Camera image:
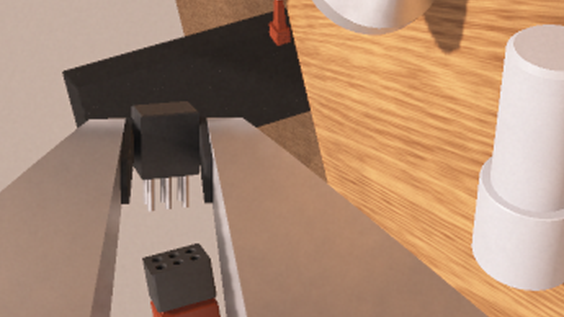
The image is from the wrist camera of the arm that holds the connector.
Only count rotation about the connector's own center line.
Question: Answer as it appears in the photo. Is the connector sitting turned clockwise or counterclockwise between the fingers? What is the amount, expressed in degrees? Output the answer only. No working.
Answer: counterclockwise, 14°

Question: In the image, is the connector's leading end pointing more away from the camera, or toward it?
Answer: away
